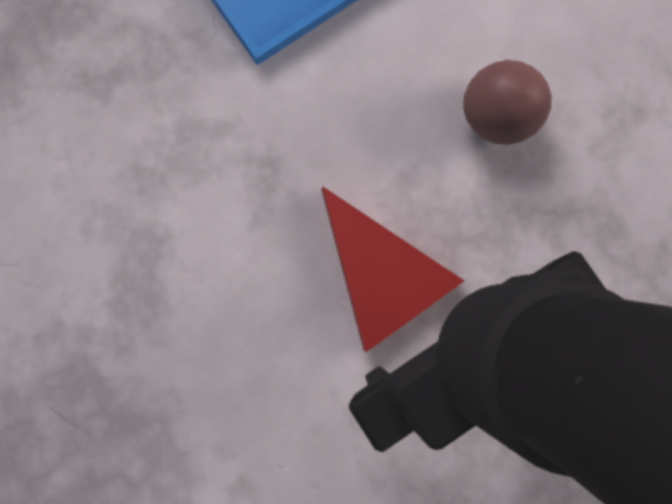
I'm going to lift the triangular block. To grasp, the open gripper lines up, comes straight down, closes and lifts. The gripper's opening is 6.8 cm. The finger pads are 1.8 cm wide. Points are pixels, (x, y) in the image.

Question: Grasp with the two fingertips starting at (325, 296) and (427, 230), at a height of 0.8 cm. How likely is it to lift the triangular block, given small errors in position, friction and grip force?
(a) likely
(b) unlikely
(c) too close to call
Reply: a
